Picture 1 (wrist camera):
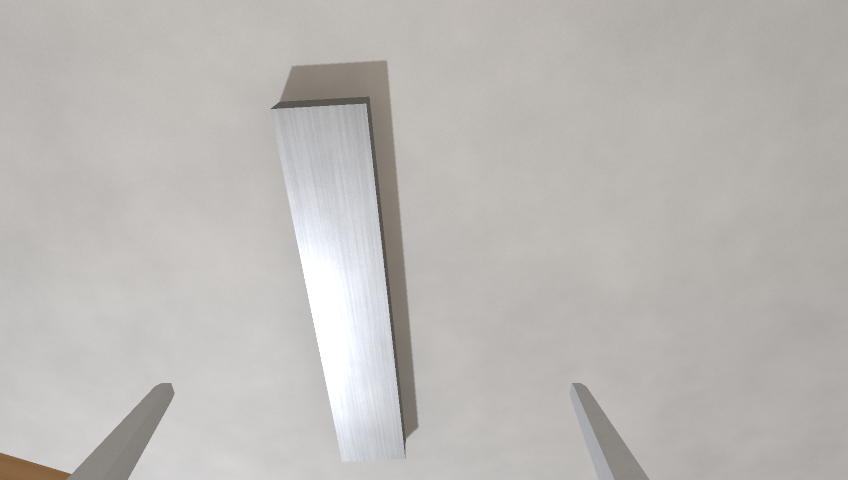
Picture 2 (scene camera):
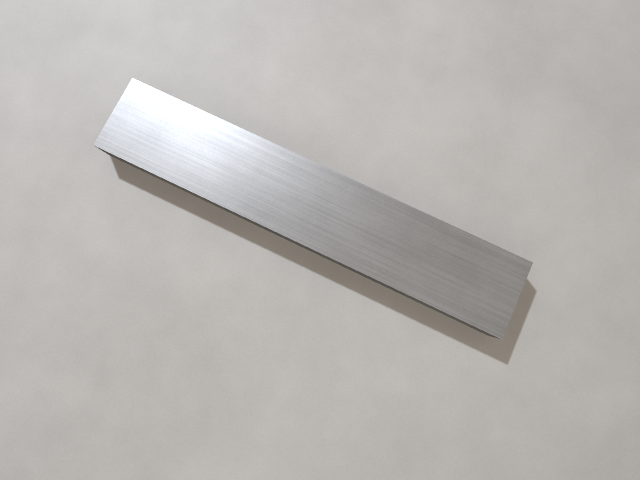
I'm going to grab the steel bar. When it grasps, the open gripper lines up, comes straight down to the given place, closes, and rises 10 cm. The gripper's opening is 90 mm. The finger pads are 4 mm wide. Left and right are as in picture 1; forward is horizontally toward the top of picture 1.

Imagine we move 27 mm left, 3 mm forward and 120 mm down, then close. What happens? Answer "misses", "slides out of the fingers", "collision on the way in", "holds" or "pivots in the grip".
pivots in the grip

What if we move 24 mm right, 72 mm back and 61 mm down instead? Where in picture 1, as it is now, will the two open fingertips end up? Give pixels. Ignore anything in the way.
[343, 405] and [560, 405]

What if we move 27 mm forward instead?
[139, 289] and [589, 290]

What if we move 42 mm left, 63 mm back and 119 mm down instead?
[229, 306] and [405, 307]

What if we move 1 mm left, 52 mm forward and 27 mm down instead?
[166, 128] and [567, 131]

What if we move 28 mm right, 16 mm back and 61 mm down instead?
[341, 293] and [593, 293]

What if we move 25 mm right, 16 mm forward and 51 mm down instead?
[319, 224] and [612, 225]

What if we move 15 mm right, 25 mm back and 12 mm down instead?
[270, 422] and [597, 422]
